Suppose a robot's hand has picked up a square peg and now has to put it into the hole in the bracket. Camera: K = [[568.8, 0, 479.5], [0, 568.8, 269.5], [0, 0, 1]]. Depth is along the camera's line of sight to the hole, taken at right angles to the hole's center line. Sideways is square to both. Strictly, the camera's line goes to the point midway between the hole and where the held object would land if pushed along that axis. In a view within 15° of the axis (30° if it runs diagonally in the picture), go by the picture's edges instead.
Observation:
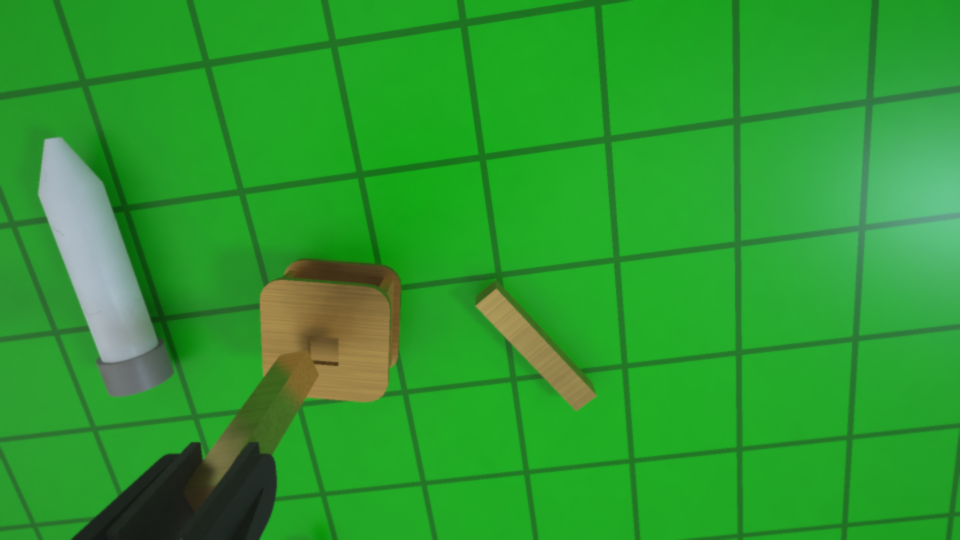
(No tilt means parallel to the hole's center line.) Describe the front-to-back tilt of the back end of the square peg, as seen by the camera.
Leaning away from the camera
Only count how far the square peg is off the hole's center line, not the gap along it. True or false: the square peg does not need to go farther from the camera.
True
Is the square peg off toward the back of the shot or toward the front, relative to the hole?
Toward the back
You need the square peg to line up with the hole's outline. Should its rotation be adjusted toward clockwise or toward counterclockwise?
It should be adjusted toward clockwise.
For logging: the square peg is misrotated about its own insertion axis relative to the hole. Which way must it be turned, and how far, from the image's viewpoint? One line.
clockwise 19 degrees
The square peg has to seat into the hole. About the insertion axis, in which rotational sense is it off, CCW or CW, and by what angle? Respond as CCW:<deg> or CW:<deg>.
CCW:19
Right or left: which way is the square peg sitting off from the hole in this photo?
left
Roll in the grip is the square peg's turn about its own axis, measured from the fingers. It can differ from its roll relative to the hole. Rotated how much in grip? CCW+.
+15°
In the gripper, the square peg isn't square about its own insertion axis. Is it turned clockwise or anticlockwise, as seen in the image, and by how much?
anticlockwise, 15°
